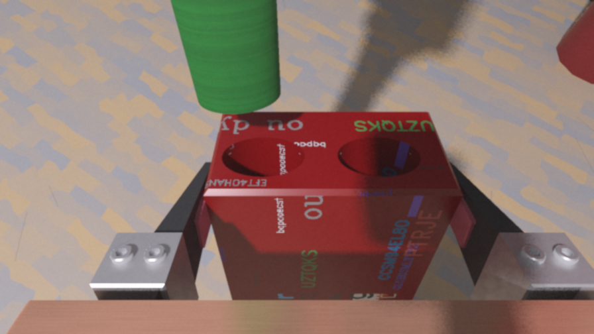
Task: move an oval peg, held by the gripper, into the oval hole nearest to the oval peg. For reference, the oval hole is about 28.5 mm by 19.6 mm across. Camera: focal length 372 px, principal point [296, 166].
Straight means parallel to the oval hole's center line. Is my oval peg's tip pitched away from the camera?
Yes.
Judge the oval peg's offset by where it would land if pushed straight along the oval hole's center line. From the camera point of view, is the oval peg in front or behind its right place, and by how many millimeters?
Behind, 6.7 mm
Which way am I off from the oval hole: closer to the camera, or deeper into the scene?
Deeper into the scene.
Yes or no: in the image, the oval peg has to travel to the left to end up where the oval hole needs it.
No
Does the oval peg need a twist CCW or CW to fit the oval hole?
It needs a 9° twist CW.
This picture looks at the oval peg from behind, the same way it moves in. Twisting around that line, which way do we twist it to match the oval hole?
Clockwise.
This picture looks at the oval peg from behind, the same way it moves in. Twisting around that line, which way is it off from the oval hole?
Counterclockwise.
